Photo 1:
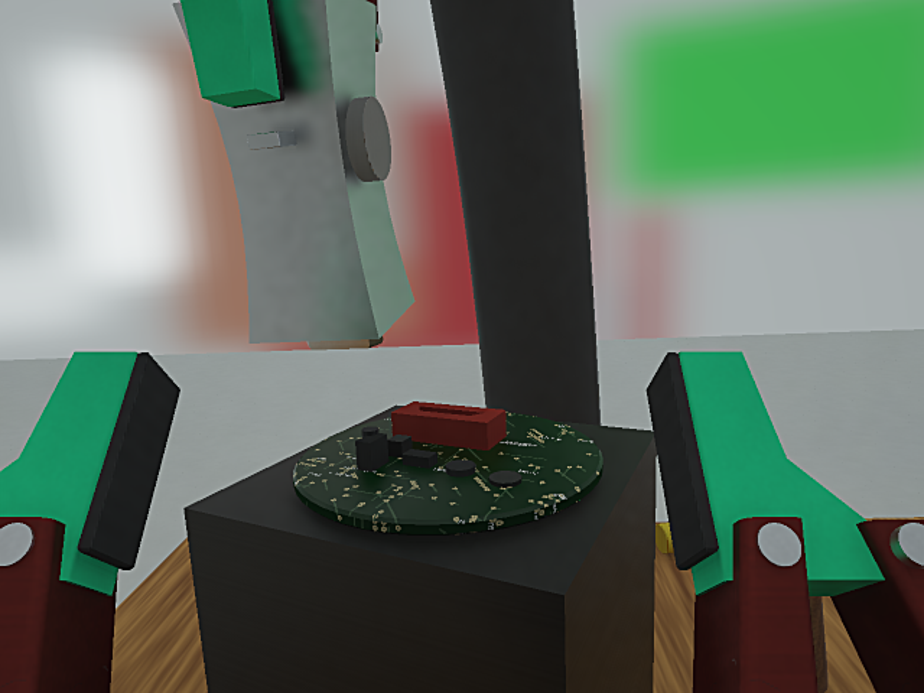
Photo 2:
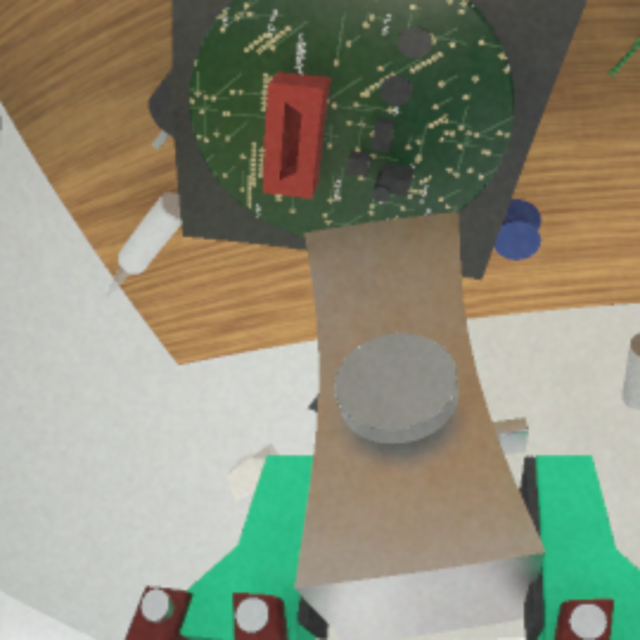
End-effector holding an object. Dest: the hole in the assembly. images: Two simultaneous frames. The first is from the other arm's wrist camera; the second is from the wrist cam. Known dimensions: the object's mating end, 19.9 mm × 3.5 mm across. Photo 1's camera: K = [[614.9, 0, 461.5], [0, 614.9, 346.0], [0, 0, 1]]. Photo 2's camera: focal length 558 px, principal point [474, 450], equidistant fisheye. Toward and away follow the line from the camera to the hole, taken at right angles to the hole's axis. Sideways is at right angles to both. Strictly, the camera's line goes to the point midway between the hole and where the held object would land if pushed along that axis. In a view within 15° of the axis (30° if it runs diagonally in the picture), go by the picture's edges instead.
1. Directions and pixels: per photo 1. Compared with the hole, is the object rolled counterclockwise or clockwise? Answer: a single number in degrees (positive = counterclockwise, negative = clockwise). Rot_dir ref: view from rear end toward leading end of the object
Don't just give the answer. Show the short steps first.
Across its leading end, its midline runs from [308, 348] to [377, 345]
Matched to the hole, that would run from [313, 344] to [373, 349]
So it's rolled about 15° counterclockwise
Answer: +15

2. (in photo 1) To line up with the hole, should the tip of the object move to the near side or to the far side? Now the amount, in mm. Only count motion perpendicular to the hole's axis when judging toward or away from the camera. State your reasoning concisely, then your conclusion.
Photo 1: leading end at [342, 346], hole at [447, 411]
Photo 2: leading end at [387, 261], hole at [290, 143]
Let g be the gap along the axis, d the offset away from photo 1's camera, and s the offset to the right in photo 1
s ≈ -26.0 mm
In photo 1 it looks 16.7 mm out along the axis: 0.96 g + 0.28 d + 0.02 s = 16.7
In photo 2 it looks 11.9 mm out along the axis: 0.49 g + 0.73 d - 0.48 s = 11.9
Solving: g = 22.6 mm, d = -16.0 mm
Answer: Far side, 16.0 mm

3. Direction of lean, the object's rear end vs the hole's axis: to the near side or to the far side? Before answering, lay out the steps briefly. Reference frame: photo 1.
If it were straight, the object would be seen about 80° from end-on
It's seen about 72° from end-on
Its rear end leans 80 - 72 = 8° to the near side, so its leading end points to the far side
Answer: Near side

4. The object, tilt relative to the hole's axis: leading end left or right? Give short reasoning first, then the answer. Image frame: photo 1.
Leading end at [342, 346]
50 mm back along its center line: [304, 127]
If it were straight, that would be at [325, 129]
The difference has a component of 17.6 px left
At about 4.62 px/mm, that's 17.6 / 4.62 = 3.8 mm
Its rear end leans asin(3.8 / 50) = 4° that way, so its leading end points right
Answer: Right

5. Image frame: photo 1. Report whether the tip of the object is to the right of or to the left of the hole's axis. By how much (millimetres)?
Left, 26.0 mm

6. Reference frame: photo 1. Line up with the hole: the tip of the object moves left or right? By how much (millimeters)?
Right, 26.0 mm
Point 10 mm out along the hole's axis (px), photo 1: [446, 376]
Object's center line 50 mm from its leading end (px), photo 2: [409, 462]
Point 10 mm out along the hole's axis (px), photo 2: [278, 163]
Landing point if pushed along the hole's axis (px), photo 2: [398, 206]
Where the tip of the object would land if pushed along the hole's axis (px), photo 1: [349, 436]
